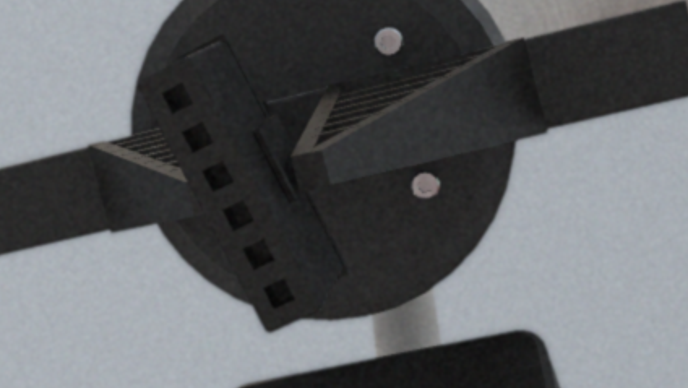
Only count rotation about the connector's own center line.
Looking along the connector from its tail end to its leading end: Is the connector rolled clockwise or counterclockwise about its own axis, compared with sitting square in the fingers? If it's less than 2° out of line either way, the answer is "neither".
Clockwise

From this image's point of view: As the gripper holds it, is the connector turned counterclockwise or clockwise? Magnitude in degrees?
Counterclockwise, 13°
